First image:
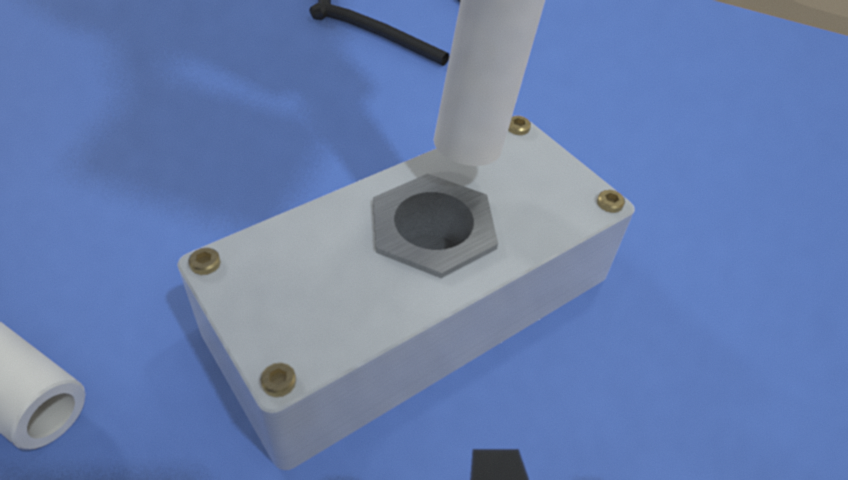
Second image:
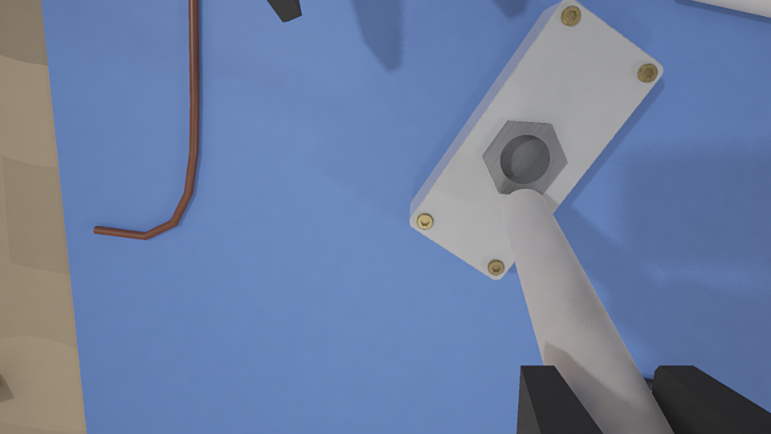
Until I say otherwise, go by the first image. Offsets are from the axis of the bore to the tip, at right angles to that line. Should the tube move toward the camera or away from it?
toward
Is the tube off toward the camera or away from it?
away
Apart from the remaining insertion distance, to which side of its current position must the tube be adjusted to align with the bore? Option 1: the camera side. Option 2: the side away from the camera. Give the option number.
1
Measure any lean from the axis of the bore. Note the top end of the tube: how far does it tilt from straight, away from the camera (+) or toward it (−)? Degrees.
4.7°
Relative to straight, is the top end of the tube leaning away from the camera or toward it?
It leans 4.7 degrees away from the camera.
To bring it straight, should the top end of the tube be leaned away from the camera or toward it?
Lean it 4.7 degrees toward the camera.
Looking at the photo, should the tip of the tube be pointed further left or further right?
It should be pointed further right.
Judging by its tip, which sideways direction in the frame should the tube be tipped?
Right
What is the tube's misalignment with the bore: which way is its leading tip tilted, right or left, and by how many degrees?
Left, 4.7 degrees
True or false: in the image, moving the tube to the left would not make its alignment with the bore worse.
True
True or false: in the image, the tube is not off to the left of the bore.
True
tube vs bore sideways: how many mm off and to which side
6 mm, right
